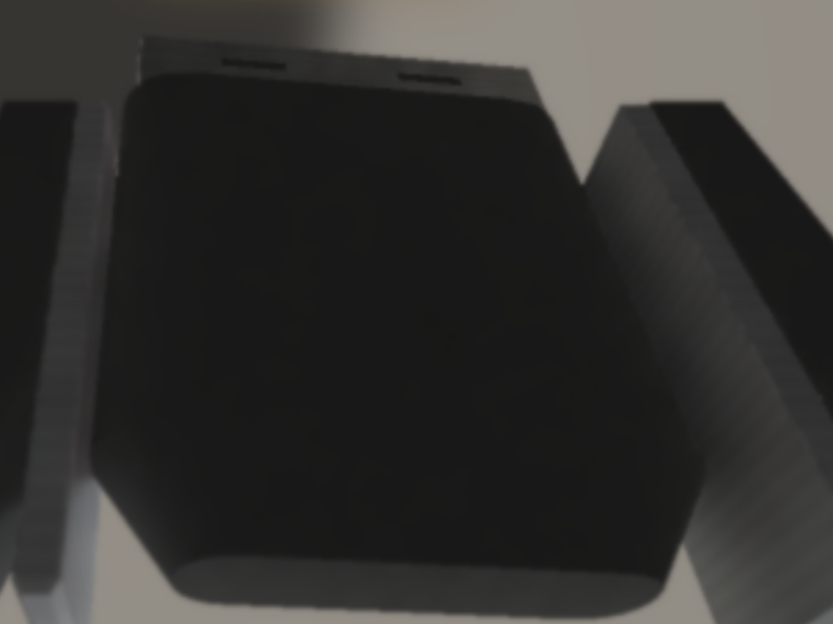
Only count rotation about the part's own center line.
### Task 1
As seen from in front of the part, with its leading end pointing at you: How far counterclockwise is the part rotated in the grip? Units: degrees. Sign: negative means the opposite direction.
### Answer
6
